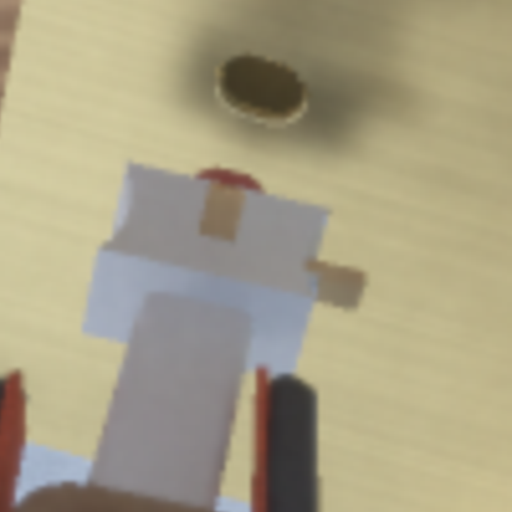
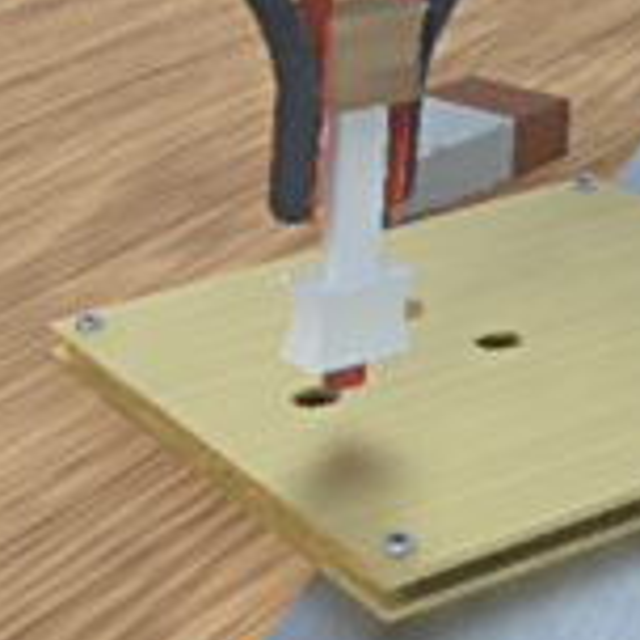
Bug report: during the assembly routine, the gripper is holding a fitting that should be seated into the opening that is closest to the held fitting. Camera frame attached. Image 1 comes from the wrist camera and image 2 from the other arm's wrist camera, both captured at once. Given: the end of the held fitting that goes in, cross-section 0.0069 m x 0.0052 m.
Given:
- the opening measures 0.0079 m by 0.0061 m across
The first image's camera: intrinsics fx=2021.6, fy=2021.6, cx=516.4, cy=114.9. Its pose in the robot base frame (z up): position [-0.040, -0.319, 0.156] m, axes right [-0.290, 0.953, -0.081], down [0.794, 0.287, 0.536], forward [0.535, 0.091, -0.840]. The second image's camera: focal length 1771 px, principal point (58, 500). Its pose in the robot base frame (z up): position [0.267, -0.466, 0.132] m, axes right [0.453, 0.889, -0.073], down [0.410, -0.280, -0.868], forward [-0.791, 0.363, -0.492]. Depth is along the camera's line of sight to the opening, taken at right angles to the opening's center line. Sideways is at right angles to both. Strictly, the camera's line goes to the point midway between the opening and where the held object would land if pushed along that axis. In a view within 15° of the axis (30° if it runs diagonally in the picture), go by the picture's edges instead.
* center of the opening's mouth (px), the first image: (261, 90)
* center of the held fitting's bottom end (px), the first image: (228, 192)
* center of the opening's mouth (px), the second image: (316, 396)
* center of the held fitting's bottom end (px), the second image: (343, 382)
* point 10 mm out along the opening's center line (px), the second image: (316, 337)
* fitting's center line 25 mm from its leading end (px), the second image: (352, 223)
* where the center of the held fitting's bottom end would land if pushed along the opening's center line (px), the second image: (343, 415)
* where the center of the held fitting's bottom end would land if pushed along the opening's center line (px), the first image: (240, 157)

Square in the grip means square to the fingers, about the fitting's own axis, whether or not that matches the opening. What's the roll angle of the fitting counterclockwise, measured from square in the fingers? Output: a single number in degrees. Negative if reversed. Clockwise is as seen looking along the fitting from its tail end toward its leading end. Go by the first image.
-12.0

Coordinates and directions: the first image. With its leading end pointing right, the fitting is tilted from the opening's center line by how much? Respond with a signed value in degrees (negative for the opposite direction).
-3.2

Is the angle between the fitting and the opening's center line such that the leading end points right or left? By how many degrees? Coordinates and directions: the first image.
3.2° left

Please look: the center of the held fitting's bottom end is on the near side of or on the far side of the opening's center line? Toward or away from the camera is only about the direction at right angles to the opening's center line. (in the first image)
far side

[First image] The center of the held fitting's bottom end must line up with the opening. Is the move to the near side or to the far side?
near side

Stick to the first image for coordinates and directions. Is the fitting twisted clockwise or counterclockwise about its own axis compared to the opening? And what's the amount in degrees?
1.6° counterclockwise
